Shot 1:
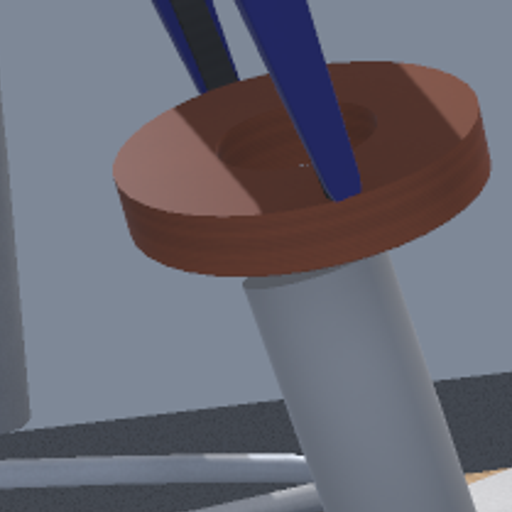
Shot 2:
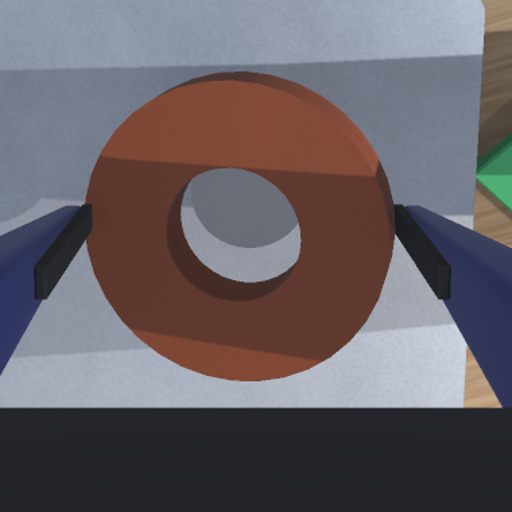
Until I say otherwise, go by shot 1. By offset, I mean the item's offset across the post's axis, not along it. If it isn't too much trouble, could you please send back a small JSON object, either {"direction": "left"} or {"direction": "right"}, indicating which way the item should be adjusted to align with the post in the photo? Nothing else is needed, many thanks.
{"direction": "left"}
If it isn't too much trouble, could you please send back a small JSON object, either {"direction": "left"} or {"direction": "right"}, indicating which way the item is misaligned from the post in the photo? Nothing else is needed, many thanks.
{"direction": "right"}
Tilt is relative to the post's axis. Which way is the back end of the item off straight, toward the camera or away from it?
Toward the camera, by 13°.
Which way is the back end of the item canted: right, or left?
It's canted right.
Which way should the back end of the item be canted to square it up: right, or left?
It should be canted left.
